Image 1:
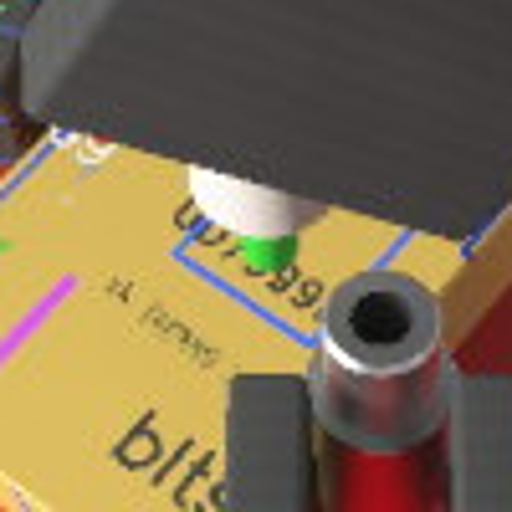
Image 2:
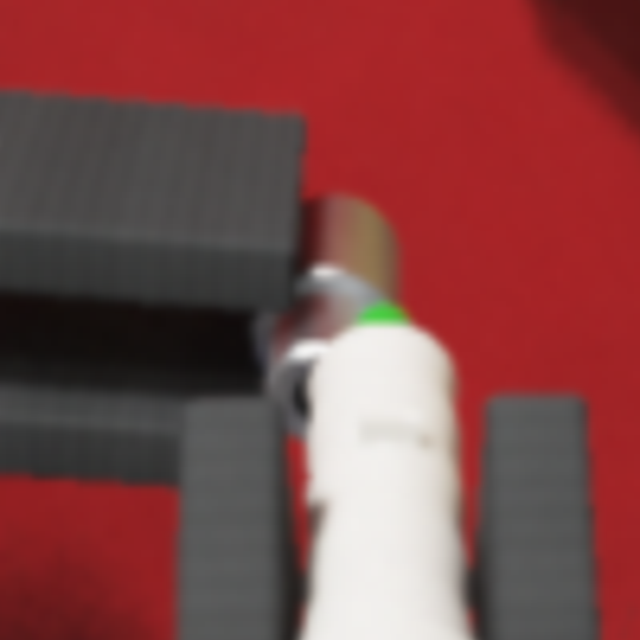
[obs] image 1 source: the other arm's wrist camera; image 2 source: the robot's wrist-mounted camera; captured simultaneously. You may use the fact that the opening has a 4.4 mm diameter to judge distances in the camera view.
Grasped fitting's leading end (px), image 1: [271, 247]
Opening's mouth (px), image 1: [381, 318]
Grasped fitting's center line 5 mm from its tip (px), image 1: [268, 205]
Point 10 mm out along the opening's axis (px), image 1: [381, 240]
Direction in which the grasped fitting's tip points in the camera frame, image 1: [-0.03, 0.42, 0.91]
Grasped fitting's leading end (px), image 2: [383, 328]
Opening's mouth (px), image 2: [322, 398]
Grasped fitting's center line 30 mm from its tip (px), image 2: [387, 571]
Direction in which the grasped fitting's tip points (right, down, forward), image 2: [-0.02, -0.57, 0.82]
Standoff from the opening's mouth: 3 mm
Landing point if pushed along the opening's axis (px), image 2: [383, 310]
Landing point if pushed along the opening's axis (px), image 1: [273, 269]

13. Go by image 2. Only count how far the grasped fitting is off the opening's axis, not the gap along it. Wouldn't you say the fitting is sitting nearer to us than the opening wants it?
Yes

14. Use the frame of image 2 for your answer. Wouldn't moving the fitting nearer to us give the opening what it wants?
No

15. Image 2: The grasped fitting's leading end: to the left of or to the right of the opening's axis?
Right

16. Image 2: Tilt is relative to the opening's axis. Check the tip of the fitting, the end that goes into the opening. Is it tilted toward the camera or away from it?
Toward the camera
